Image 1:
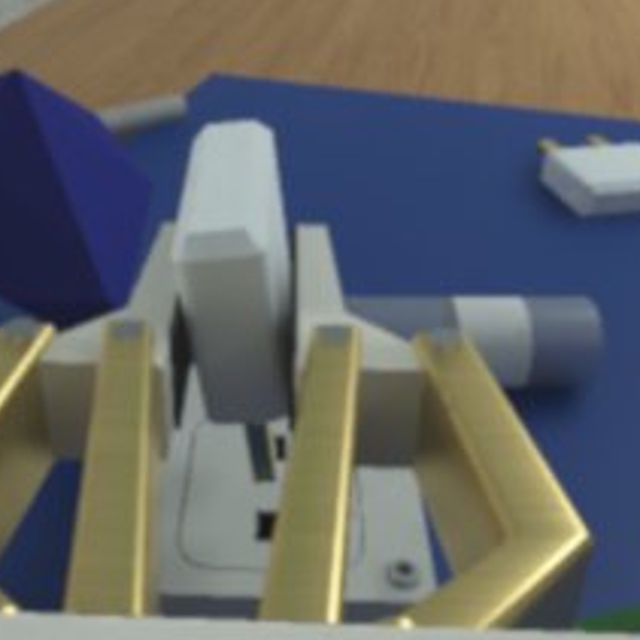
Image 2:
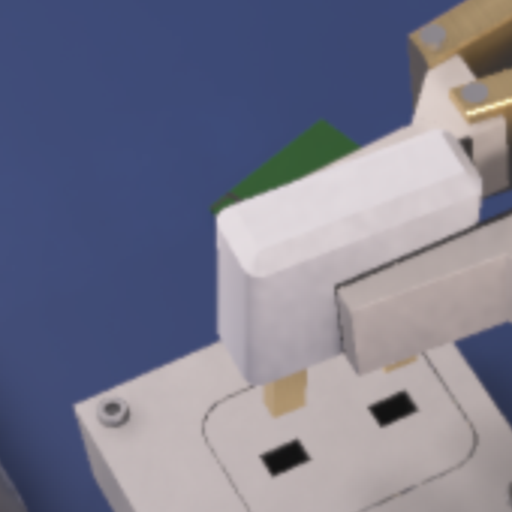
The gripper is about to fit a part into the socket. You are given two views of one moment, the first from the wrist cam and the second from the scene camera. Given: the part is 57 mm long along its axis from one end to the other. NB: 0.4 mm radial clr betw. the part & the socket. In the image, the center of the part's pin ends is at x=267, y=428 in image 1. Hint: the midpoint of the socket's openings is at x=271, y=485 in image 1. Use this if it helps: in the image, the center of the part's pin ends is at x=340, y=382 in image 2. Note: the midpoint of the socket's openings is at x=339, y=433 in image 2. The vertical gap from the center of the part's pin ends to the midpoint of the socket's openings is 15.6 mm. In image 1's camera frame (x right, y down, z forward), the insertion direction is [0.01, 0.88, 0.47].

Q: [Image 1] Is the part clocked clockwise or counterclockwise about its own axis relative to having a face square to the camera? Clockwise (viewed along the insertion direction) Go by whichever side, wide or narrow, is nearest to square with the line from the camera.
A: Clockwise
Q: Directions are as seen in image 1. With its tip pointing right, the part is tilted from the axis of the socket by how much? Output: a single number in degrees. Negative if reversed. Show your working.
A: Tip at x=267, y=428
50 mm back along its center line: x=230, y=206
If it were straight, that would be at x=269, y=195
The difference has a component of 38.4 px left
At about 6.01 px/mm, that's 38.4 / 6.01 = 6.4 mm
Its back end leans asin(6.4 / 50) = 7° that way, so its tip points right
Answer: 7
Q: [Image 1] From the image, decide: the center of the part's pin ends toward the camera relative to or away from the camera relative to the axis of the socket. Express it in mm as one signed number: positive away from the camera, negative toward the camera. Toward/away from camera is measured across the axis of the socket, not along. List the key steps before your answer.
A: Image 1: tip at x=267, y=428, socket at x=271, y=485
Image 2: tip at x=340, y=382, socket at x=339, y=433
Let g be the gap along the axis, d the offset away from image 1's camera, and s the offset to the right in image 1
s ≈ -1.0 mm
In image 1 it looks 10.5 mm out along the axis: 0.72 g + 0.69 d = 10.5
In image 2 it looks 1.5 mm across the axis (right is positive): -0.93 d - 0.36 s = 1.5
Solving: g = 15.8 mm, d = -1.2 mm
Answer: -1.2
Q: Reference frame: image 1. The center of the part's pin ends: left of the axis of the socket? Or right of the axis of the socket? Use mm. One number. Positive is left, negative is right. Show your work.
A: Tip at x=267, y=428, socket at x=271, y=485
Gap along the axis ≈ 15.6 mm
Pushed straight in, it lands at x=266, y=489
Its miss has a component of 5.0 px left
Scale that way ≈ 4.95 px/mm
Offset = 5.0 / 4.95 = 1.0 mm
Answer: 1.0
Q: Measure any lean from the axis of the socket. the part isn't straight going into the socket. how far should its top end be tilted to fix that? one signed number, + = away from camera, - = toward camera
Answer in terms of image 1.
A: +4°
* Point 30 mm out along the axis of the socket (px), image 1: x=273, y=364
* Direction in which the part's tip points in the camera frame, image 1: [0.13, 0.84, 0.52]
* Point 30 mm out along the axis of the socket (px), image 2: x=324, y=331
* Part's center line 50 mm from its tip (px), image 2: x=350, y=215
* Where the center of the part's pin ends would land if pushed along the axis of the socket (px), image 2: x=347, y=434
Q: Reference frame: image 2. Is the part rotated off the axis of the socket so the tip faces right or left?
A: Left
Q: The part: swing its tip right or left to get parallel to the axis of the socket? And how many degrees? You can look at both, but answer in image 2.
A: Right, 6 degrees
